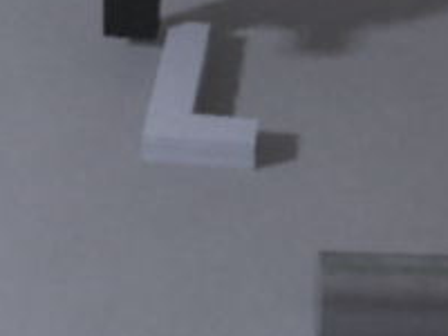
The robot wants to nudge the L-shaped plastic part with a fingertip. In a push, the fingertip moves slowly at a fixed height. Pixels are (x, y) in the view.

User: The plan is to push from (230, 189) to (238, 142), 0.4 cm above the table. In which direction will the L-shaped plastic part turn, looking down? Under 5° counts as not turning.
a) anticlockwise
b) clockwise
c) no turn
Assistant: a
